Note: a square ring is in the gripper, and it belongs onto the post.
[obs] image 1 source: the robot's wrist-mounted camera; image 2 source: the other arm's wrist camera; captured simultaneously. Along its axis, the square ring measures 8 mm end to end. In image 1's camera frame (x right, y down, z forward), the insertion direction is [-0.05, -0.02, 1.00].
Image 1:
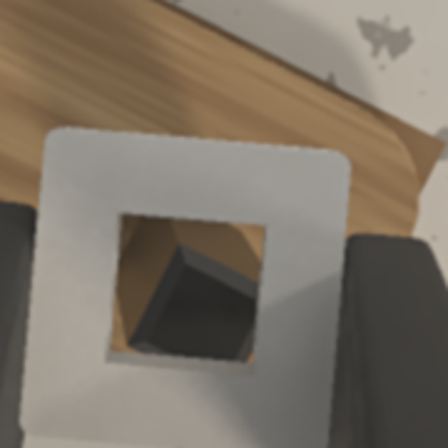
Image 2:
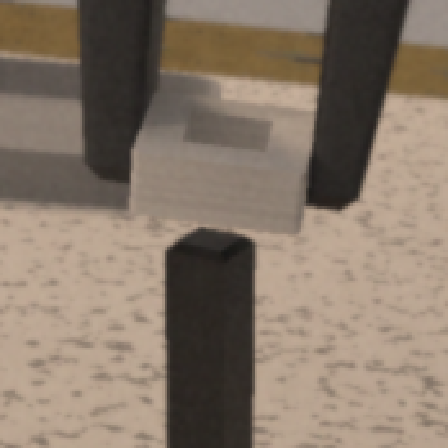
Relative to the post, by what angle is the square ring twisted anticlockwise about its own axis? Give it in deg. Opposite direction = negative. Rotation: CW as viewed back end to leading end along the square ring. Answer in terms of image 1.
22
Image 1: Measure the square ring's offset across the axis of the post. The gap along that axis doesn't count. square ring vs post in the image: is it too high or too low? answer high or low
high
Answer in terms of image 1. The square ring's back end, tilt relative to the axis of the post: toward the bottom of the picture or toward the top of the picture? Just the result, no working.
up
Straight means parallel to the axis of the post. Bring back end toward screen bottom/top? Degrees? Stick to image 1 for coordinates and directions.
Toward screen bottom, 4°
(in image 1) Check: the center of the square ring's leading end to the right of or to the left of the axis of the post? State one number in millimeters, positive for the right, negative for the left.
-1.7
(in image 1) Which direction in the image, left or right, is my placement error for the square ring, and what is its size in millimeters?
Left, 1.7 mm
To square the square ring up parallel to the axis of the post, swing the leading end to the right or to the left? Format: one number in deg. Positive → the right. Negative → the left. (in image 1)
-4
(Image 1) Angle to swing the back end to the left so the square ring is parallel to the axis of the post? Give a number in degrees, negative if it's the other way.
-4
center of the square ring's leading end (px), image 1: [187, 285]
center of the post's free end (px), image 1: [205, 322]
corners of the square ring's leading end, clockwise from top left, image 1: [54, 126], [345, 151], [321, 446], [28, 419]
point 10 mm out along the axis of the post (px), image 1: [214, 345]
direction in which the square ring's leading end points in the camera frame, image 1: [0.02, 0.06, 1.00]
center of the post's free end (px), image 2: [210, 238]
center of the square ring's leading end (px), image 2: [223, 192]
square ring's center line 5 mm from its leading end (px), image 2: [226, 155]
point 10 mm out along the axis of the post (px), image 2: [210, 162]
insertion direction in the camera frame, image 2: [-0.06, 0.88, 0.48]
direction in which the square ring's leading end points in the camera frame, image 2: [-0.14, 0.84, 0.53]
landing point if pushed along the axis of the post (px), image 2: [223, 249]
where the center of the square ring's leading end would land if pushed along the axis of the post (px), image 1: [181, 270]
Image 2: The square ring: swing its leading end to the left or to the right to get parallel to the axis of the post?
right
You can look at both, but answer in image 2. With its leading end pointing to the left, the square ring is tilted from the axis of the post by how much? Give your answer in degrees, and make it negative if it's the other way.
4
